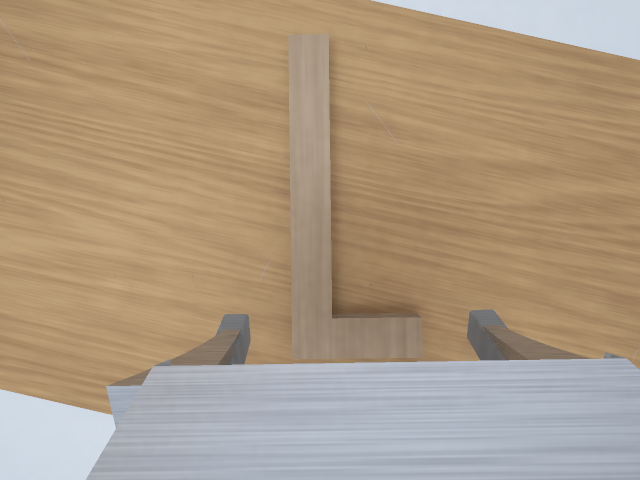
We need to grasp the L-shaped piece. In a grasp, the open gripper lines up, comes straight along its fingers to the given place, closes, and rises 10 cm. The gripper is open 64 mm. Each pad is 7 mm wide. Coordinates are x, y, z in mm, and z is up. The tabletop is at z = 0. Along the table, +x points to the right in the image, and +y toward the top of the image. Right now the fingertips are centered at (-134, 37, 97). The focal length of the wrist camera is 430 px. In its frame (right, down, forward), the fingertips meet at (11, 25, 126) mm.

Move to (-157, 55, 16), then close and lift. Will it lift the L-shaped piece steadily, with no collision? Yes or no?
No

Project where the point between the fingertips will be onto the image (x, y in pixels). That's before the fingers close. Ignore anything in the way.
(297, 255)
